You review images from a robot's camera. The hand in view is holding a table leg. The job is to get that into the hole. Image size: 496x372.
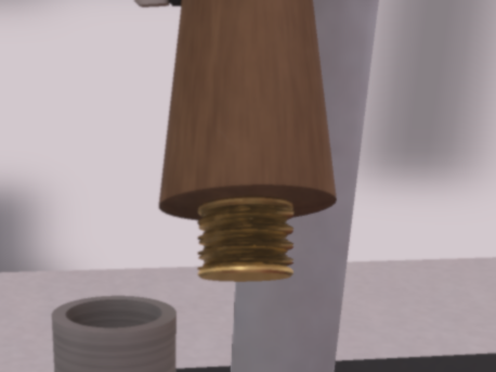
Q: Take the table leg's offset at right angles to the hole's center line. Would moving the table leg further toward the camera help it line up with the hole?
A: No

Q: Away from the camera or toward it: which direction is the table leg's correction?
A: Away from the camera.

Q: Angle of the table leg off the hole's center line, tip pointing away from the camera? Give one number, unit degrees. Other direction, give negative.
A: -20
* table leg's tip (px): (244, 277)
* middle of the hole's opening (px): (113, 312)
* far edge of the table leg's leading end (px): (240, 281)
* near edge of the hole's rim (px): (108, 327)
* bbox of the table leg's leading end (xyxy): [200, 272, 290, 281]
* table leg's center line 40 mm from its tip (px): (245, 39)
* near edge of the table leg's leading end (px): (249, 272)
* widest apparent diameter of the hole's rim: 97 px
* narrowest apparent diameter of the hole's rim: 28 px
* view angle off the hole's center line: 73 degrees
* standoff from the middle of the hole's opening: 7.4 mm
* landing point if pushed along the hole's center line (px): (243, 319)
